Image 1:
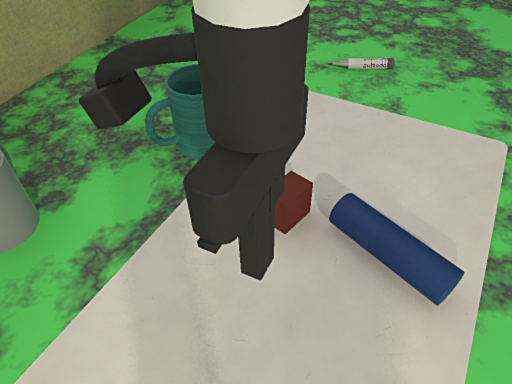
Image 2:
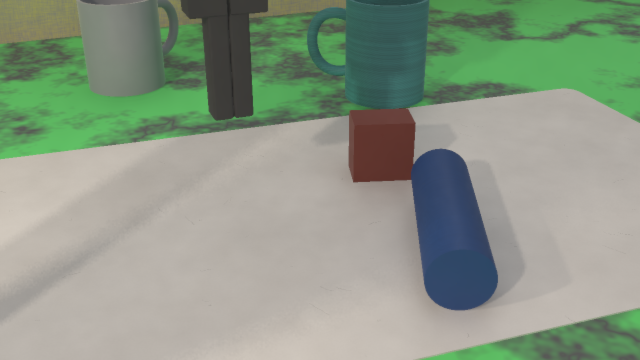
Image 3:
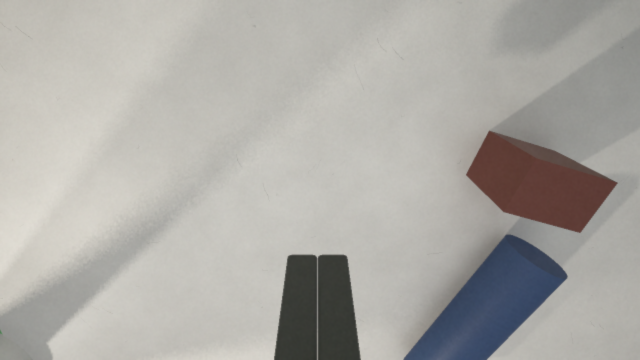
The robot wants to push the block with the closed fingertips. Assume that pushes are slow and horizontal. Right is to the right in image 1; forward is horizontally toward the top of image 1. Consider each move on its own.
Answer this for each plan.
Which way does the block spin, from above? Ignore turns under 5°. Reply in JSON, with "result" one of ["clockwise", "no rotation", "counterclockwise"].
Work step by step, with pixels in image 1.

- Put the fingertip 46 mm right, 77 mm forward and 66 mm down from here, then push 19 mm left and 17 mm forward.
Center of mass: [288, 202]
Path: [302, 239] to [283, 226]
Looking along the push, its line passes 17 mm left of the center of mass.
Pushing on the left turns it clockwise.
Answer: {"result": "clockwise"}

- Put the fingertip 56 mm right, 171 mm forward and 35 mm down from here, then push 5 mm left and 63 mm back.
Center of mass: [288, 202]
Path: [306, 157] to [306, 197]
Looking along the push, its line passes 19 mm left of the center of mass.
Pushing on the left turns it clockwise.
Answer: {"result": "clockwise"}

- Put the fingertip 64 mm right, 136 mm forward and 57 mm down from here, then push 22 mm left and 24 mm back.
Center of mass: [288, 202]
Path: [315, 192] to [296, 208]
Looking along the push, its line passes 8 mm left of the center of mass.
Pushing on the left turns it clockwise.
Answer: {"result": "clockwise"}

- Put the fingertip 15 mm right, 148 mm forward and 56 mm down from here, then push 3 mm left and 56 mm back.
Center of mass: [288, 202]
Path: [271, 184] to [270, 221]
Looking along the push, its line passes 19 mm right of the center of mass.
Pushing on the right turns it counterclockwise.
Answer: {"result": "counterclockwise"}

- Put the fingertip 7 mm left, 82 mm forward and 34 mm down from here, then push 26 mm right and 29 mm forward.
Center of mass: [288, 202]
Path: [251, 215] to [276, 194]
Looking along the push, its line passes 8 mm left of the center of mass.
Pushing on the left turns it clockwise.
Answer: {"result": "clockwise"}
